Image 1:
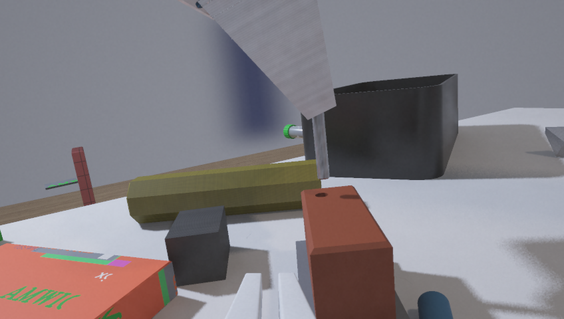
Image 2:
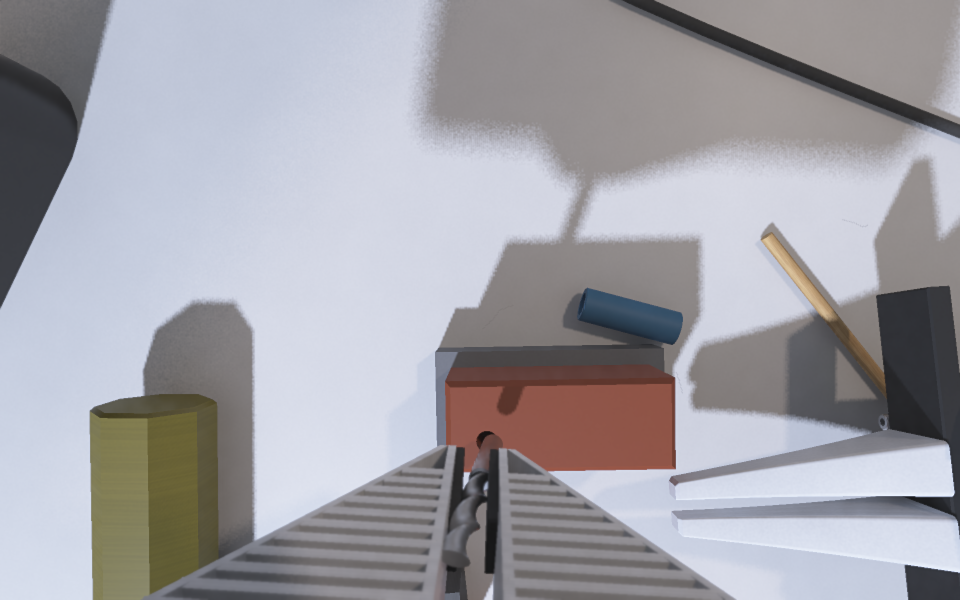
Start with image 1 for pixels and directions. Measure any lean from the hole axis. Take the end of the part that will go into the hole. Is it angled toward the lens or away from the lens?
Toward the lens
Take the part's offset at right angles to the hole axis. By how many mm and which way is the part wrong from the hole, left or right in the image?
1.5 mm right
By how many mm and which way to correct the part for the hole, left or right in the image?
1.5 mm left
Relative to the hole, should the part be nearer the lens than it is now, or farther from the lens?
Farther
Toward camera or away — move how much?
1.5 mm away from the camera.
